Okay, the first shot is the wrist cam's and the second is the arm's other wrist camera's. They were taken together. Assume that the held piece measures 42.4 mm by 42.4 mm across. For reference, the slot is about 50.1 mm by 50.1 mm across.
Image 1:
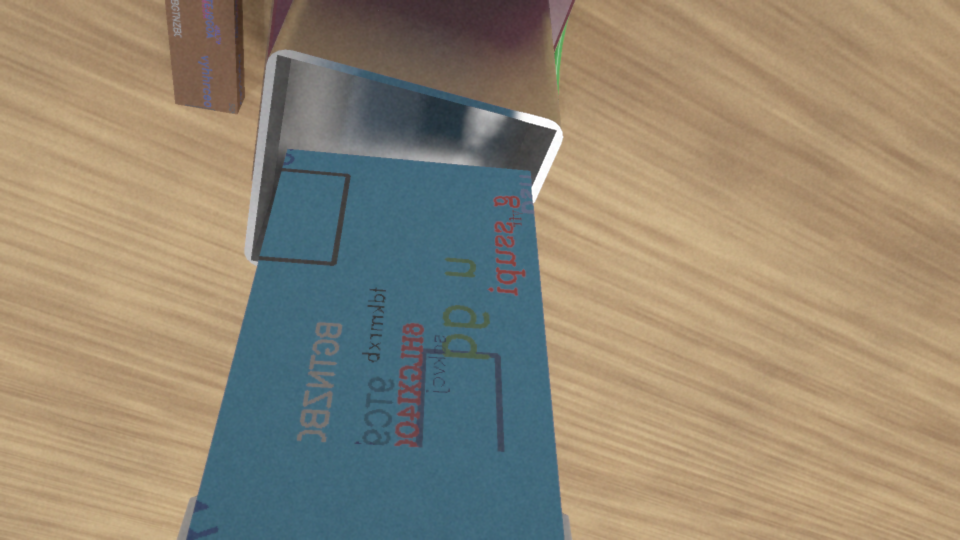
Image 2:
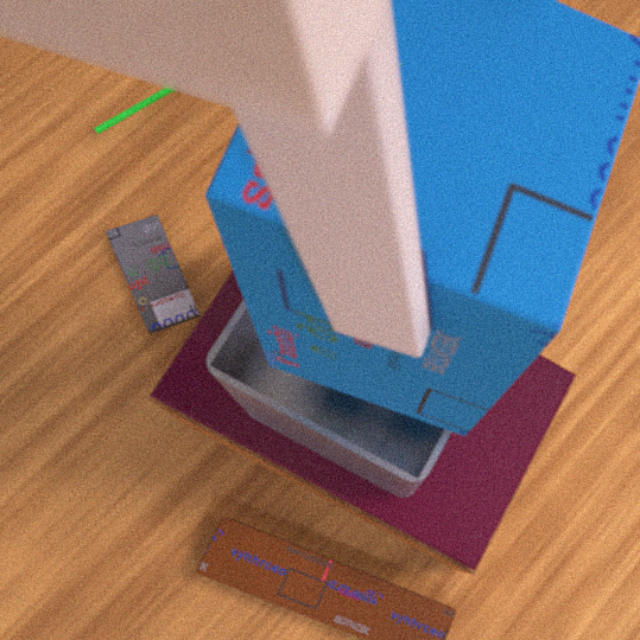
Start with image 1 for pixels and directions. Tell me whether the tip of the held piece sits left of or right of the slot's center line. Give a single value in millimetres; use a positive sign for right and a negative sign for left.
+3.6

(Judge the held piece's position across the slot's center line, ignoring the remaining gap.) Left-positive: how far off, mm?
-3.6 mm

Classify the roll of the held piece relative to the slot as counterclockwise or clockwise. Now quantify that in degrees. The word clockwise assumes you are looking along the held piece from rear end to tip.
Counterclockwise, 10 degrees

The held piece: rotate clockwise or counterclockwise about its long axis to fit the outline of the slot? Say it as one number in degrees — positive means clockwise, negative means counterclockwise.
+10

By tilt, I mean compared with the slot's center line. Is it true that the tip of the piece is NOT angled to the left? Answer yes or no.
no

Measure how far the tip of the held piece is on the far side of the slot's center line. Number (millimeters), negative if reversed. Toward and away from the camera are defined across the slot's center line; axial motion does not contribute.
+5.2

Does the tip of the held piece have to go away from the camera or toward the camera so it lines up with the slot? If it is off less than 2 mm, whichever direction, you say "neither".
Toward

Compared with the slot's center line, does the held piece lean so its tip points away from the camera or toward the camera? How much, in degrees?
Toward, 1 degree
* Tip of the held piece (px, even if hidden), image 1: [404, 244]
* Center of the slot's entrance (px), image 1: [391, 200]
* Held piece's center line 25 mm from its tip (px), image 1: [396, 345]
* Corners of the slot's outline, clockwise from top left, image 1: [277, 54], [557, 129], [478, 309], [250, 260]
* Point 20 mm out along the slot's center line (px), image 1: [380, 272]
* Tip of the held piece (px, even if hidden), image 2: [402, 311]
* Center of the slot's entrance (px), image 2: [373, 325]
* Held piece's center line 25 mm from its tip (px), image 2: [413, 265]
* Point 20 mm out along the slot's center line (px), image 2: [373, 295]
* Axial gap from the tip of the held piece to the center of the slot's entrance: 6.4 mm
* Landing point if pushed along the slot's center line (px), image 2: [401, 320]
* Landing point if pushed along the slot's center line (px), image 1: [407, 222]
